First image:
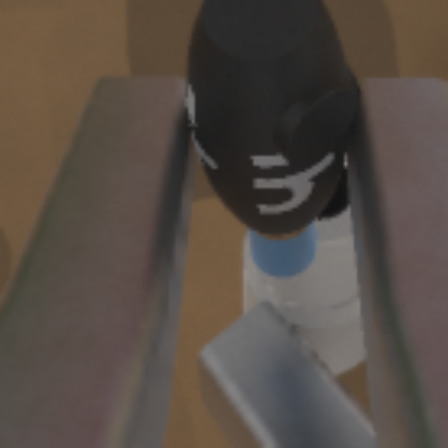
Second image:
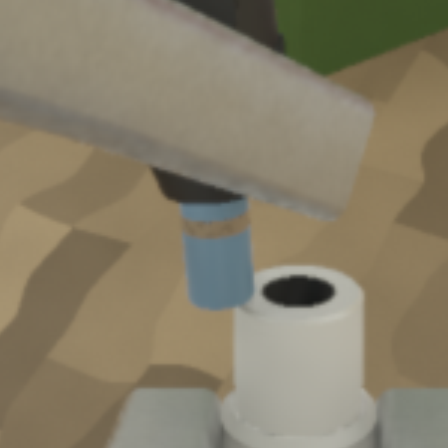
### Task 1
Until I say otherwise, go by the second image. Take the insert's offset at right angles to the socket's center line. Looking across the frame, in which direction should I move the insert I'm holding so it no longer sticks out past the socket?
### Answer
To the right.
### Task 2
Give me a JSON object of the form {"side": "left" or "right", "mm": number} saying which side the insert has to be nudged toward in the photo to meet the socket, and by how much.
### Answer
{"side": "right", "mm": 7.1}
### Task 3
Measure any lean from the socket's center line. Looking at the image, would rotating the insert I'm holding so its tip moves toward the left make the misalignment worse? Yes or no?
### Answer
No
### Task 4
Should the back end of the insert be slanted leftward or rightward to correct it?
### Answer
It should be slanted rightward.
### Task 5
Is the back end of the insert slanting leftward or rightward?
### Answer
It slants leftward.
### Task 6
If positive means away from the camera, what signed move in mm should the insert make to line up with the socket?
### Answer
+2.7 mm
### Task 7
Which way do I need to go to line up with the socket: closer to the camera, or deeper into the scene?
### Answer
Deeper into the scene.
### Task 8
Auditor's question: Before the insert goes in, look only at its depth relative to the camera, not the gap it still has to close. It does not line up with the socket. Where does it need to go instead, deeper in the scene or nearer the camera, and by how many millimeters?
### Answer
Deeper in the scene, 2.7 mm
